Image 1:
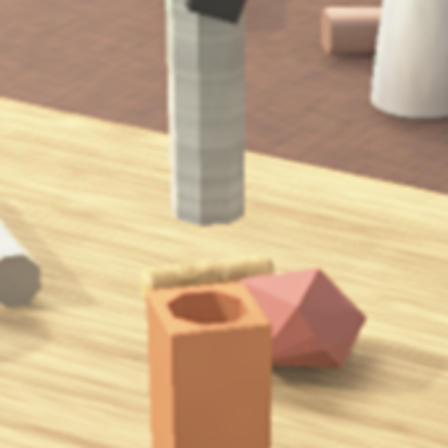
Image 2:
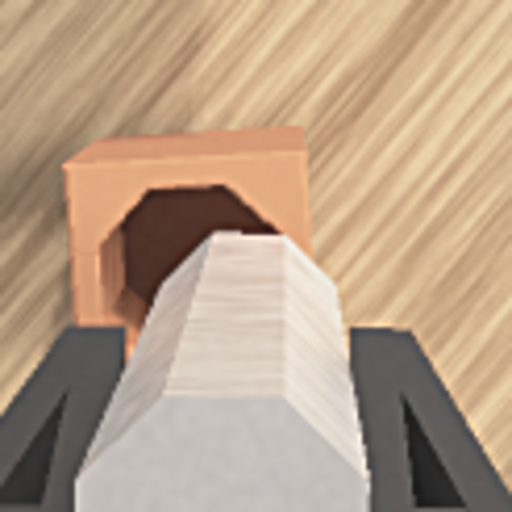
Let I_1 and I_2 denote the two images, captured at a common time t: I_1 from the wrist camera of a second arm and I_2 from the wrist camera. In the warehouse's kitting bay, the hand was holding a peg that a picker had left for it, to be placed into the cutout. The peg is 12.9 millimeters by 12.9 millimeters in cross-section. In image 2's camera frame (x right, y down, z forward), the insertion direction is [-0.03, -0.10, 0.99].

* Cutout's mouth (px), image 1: (208, 307)
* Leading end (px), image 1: (208, 212)
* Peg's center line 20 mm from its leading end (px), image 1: (207, 104)
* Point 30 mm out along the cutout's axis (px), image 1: (206, 150)
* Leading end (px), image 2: (248, 320)
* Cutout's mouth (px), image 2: (192, 279)
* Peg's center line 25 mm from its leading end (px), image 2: (242, 372)
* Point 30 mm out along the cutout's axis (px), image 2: (174, 329)
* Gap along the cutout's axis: 17 mm
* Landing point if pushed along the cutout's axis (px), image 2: (252, 293)
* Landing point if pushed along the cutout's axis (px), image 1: (209, 296)
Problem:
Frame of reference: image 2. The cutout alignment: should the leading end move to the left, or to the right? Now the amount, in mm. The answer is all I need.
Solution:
5 mm left
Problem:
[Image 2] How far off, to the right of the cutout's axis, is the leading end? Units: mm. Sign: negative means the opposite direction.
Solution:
5
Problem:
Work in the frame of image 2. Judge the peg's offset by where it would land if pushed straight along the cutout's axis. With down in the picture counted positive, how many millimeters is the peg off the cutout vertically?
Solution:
1 mm
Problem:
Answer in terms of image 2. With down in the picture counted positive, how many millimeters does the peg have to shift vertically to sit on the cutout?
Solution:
-1 mm
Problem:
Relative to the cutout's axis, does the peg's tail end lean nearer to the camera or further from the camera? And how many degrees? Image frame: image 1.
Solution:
0 degrees
